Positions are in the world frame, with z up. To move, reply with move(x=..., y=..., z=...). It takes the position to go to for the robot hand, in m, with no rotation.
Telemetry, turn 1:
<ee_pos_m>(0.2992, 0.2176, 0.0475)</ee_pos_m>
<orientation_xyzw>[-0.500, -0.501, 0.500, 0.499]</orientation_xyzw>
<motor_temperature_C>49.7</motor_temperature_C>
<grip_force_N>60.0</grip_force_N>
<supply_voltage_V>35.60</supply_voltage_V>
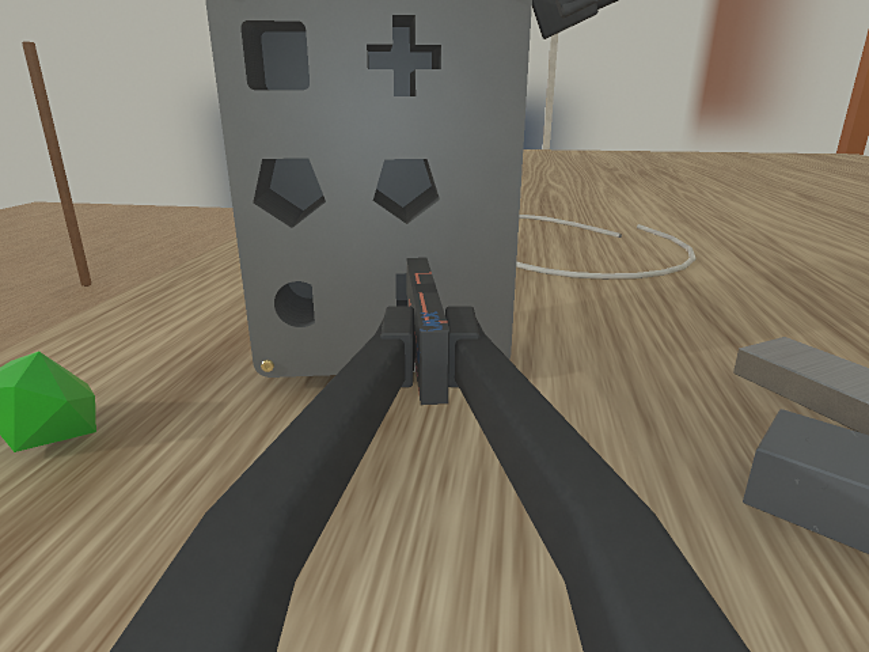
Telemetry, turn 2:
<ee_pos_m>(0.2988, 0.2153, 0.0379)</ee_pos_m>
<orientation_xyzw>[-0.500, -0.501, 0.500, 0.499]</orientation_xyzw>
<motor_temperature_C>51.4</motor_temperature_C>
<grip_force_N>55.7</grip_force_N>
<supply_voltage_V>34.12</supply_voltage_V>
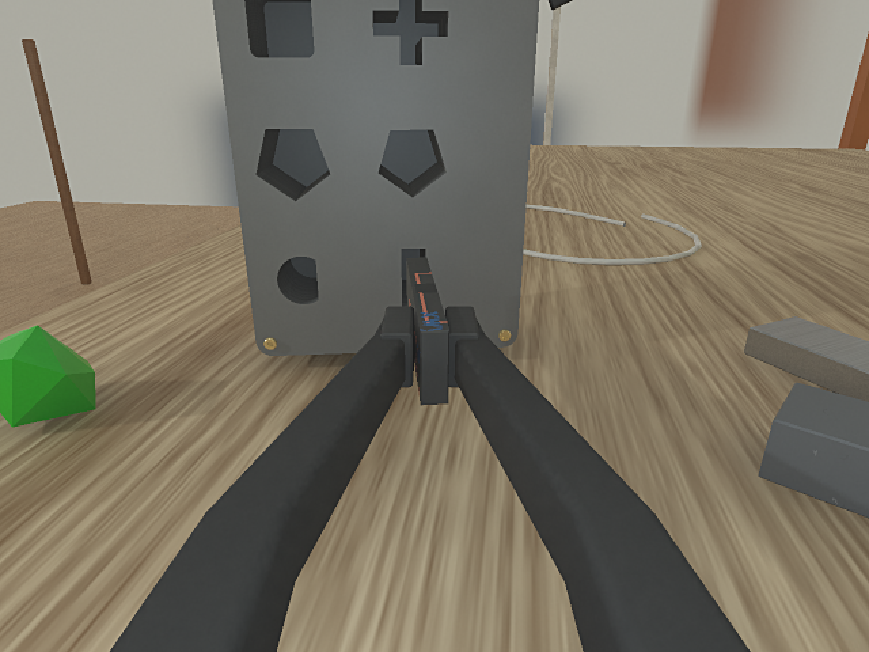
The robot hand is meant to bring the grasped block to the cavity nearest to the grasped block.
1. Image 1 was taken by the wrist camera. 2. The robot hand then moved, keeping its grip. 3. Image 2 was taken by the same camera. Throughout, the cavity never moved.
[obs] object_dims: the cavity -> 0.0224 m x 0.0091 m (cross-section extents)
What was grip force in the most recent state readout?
55.7 N

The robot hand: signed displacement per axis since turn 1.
(-0.0004, -0.0023, -0.0096)

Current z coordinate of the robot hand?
0.0379 m
